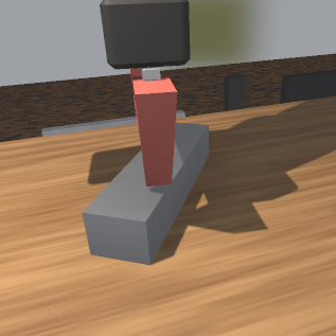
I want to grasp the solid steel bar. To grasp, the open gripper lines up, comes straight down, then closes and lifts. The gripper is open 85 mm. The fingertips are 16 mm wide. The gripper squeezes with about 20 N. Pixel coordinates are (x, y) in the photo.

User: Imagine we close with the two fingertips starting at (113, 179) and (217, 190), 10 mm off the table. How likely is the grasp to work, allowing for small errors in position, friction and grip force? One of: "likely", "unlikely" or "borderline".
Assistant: borderline
